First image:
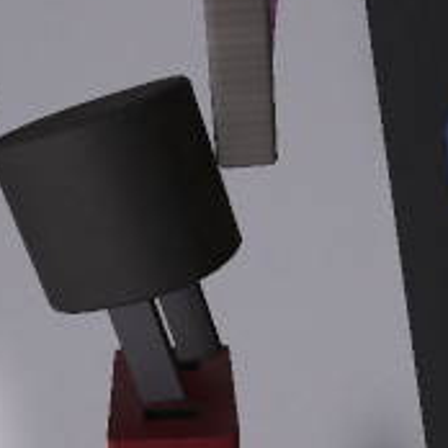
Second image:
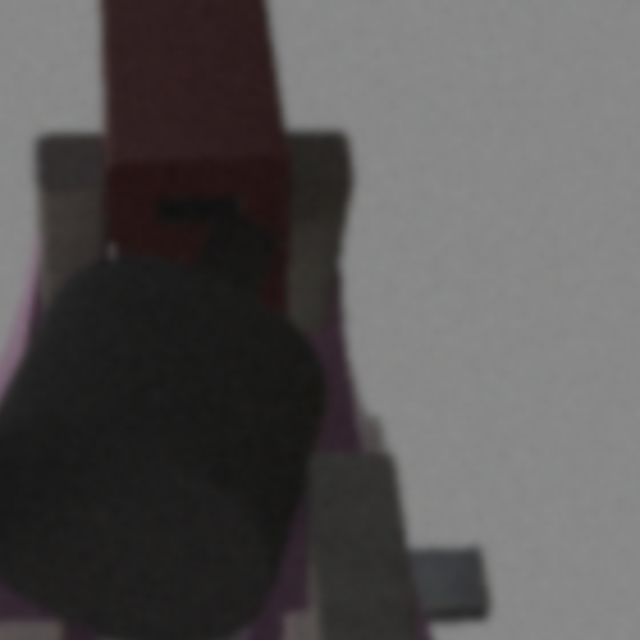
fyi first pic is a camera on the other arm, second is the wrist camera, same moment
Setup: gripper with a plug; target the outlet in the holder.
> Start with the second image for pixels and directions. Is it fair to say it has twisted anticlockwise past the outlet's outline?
No

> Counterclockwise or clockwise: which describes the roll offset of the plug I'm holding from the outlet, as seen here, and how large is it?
Clockwise, 24°.

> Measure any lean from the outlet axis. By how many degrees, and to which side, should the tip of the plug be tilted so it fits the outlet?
16° to the left

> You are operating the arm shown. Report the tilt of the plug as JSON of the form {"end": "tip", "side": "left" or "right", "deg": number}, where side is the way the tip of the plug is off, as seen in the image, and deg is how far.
{"end": "tip", "side": "right", "deg": 16}

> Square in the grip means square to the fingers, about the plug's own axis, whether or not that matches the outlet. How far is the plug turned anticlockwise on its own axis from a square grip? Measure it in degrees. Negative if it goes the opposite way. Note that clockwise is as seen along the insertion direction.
-25

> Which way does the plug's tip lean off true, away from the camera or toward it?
Away

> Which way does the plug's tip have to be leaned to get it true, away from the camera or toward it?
Toward
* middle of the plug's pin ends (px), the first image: x=185, y=378
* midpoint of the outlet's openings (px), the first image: x=172, y=388
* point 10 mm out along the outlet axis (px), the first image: x=169, y=323
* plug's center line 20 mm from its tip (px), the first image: x=135, y=242
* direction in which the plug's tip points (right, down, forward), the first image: [0.31, 0.87, 0.37]
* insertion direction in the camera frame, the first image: [0.01, 0.86, 0.50]
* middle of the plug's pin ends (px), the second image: x=221, y=269
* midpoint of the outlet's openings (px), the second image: x=201, y=259
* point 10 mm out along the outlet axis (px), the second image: x=207, y=334
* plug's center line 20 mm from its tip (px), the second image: x=168, y=402
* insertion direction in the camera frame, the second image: [-0.07, -0.74, 0.67]
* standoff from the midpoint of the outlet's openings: 1.6 mm
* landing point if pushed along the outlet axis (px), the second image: x=220, y=257
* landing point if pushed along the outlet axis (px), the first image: x=186, y=387
